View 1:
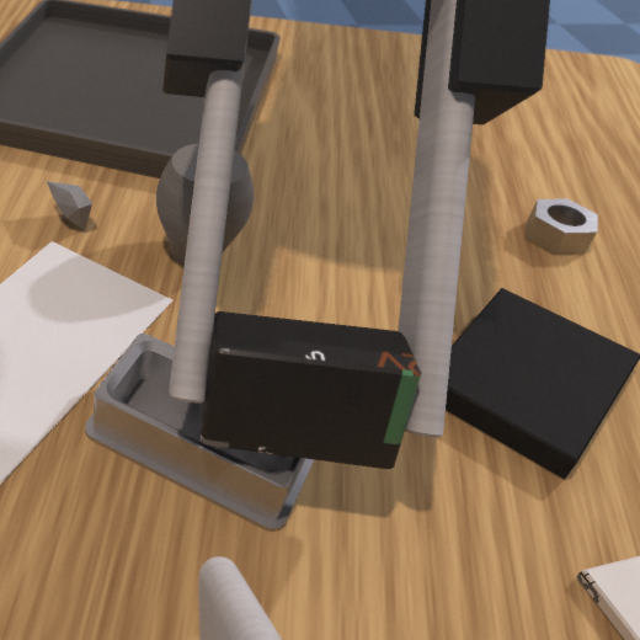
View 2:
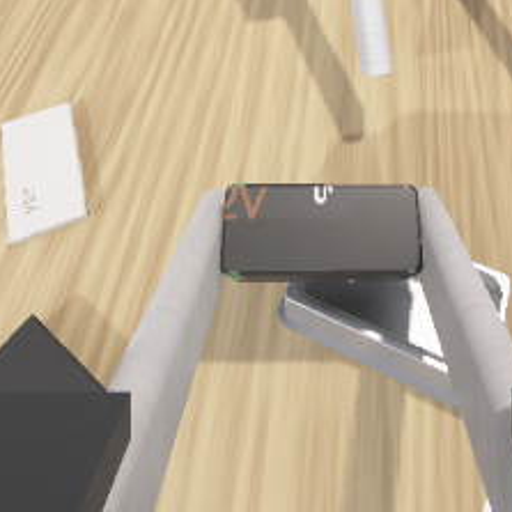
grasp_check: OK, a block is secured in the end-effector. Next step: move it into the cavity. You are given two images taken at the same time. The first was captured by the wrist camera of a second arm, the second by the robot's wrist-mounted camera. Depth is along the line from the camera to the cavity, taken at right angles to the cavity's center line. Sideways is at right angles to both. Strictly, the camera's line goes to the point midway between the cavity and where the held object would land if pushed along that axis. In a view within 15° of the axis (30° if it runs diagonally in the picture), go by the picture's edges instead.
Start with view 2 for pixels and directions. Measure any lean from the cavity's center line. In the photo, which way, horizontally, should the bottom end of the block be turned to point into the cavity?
Right
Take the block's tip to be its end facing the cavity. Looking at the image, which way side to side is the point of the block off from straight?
Left
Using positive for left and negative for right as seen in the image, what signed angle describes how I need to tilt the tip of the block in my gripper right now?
-4°
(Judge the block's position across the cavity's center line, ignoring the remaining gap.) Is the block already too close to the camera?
No
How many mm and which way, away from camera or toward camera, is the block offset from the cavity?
5.2 mm away from the camera.
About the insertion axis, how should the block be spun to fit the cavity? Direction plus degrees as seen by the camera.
CW 23°
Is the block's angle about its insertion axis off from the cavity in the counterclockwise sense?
Yes.
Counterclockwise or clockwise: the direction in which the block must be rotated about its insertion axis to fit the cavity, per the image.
clockwise
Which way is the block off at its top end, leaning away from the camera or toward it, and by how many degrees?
Toward the camera, 15°
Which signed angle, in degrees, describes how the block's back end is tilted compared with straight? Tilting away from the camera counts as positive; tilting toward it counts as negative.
-15°
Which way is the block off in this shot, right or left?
It's off to the left.
